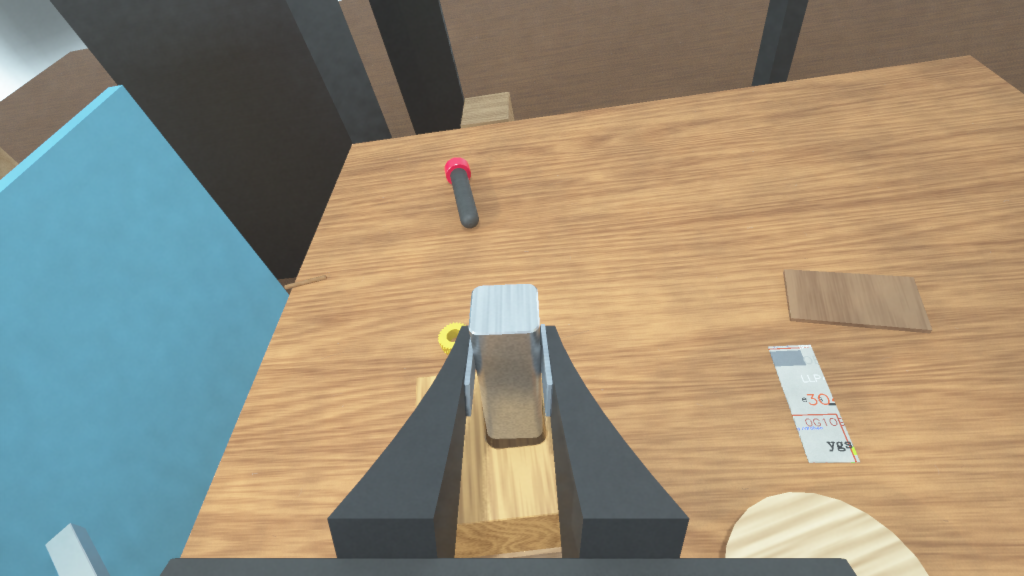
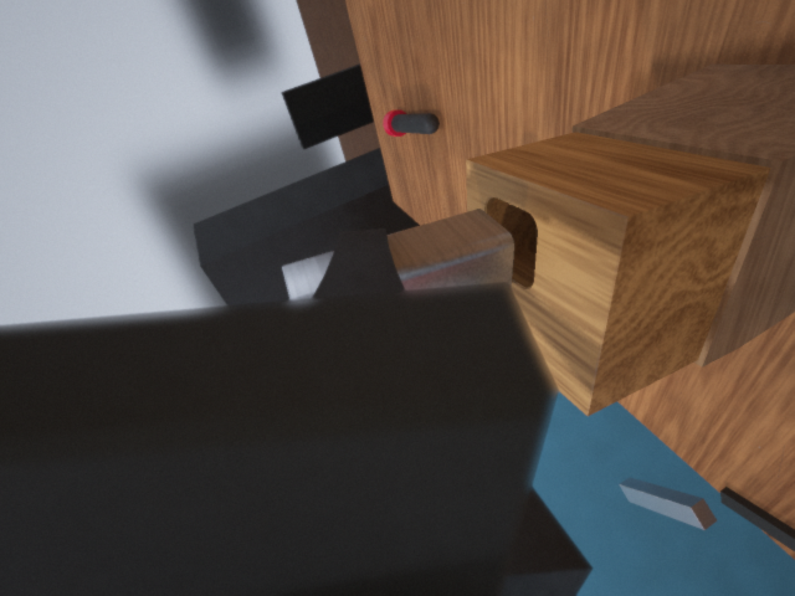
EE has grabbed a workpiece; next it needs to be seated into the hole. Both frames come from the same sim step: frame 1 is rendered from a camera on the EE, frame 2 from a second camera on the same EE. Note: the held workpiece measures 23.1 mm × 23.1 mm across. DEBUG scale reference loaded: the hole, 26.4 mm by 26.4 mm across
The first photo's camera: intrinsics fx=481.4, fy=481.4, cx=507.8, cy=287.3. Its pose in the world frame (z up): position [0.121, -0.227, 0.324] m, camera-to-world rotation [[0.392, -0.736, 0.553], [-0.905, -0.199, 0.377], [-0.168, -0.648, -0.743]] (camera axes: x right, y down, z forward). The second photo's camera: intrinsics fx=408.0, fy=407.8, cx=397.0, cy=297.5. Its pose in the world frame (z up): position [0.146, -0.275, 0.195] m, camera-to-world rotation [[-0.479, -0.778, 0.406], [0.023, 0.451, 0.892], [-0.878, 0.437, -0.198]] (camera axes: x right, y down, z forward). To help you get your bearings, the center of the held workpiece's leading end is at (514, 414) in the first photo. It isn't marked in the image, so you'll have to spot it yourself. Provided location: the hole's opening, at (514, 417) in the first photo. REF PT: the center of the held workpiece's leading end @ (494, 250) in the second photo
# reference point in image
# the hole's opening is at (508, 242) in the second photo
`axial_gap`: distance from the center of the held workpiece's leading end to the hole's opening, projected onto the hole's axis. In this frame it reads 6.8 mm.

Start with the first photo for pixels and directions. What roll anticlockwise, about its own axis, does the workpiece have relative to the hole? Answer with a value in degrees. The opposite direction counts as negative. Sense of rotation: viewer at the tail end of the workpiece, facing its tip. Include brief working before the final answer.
Across its tip, its midline runs from (489, 415) to (540, 413)
Matched to the hole, that would run from (489, 417) to (540, 411)
So it's rolled about 6° clockwise
Final answer: -6

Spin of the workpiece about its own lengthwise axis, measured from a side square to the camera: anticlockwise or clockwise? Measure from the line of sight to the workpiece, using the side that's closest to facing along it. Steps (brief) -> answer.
Across its tip, its midline runs from (489, 415) to (540, 413)
Square to the camera, that would run from (489, 416) to (540, 411)
So it's rolled about 5° clockwise
Final answer: clockwise

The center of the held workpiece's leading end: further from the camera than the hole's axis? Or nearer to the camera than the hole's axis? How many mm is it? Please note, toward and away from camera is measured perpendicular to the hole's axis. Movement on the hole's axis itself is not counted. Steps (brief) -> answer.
The first photo: tip at (514, 414), hole at (514, 417)
The second photo: tip at (494, 250), hole at (508, 242)
Let g be the gap along the axis, d the offset away from the first photo's camera, and s the offset to the right in the first photo
s ≈ 0.2 mm
In the first photo it looks 1.4 mm out along the axis: 0.45 g + 0.89 d = 1.4
In the second photo it looks 4.8 mm out along the axis: 0.84 g + 0.43 d - 0.33 s = 4.8
Solving: g = 6.7 mm, d = -1.8 mm
Final answer: 1.8 mm nearer

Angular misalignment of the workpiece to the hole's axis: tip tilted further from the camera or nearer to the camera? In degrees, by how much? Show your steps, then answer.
If it were straight, the workpiece would be seen about 27° from end-on
It's seen about 32° from end-on
Its tail end leans 32 - 27 = 5° further from the camera, so its tip points nearer to the camera
Final answer: 5 degrees nearer

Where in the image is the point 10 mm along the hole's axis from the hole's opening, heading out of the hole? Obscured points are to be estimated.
(514, 406)

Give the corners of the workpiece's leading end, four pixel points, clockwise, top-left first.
(489, 393), (539, 391), (541, 436), (488, 438)

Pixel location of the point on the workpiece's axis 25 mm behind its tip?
(511, 379)

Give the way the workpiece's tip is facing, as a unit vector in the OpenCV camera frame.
[0.06, 0.73, 0.68]

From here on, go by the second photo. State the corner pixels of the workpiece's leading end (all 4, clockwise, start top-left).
(478, 206), (515, 236), (511, 295), (477, 261)

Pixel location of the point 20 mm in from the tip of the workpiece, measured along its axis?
(438, 268)

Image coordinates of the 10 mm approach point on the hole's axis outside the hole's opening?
(482, 251)

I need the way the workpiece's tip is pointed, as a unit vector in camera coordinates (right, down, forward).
[0.93, -0.30, 0.19]

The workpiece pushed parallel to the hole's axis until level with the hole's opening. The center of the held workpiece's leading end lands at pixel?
(511, 244)

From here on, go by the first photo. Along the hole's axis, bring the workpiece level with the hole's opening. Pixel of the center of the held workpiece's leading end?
(514, 421)

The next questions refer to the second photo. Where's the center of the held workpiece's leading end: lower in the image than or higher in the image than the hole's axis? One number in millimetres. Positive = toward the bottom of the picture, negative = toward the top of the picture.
1.0

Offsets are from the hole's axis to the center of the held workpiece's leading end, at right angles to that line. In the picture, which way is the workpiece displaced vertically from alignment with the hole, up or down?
Down
